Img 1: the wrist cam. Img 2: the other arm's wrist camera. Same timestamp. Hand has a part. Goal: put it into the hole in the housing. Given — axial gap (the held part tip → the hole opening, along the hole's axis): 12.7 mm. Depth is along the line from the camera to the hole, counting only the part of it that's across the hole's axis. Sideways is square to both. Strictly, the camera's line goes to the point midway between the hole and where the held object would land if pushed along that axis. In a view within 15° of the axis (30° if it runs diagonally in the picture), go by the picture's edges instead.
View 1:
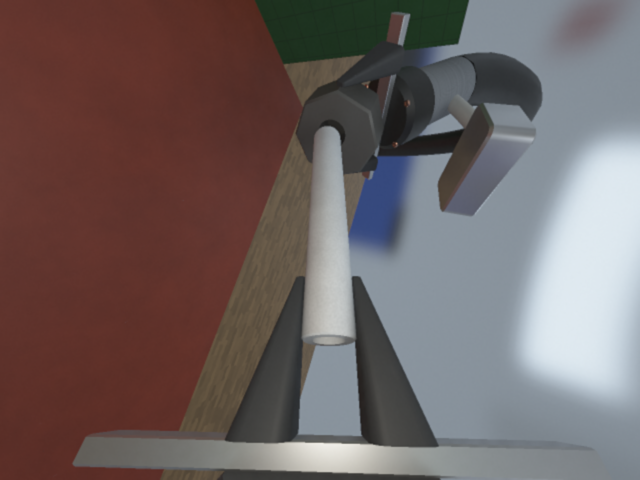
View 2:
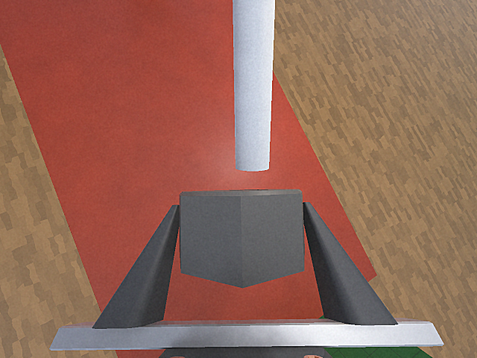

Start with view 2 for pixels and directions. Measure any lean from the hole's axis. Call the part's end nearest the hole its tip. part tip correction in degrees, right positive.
2
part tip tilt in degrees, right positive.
-2
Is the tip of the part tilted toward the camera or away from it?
away
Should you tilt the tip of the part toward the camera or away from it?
toward
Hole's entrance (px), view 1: (331, 134)
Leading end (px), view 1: (327, 139)
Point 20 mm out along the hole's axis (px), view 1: (323, 147)
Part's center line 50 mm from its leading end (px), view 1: (327, 182)
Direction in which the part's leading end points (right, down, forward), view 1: [0.02, -0.80, 0.60]
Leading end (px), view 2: (252, 167)
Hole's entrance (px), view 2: (248, 189)
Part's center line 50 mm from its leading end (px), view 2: (253, 68)
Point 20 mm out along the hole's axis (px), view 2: (247, 155)
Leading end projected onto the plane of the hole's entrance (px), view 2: (252, 189)
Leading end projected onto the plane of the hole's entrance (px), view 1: (332, 131)
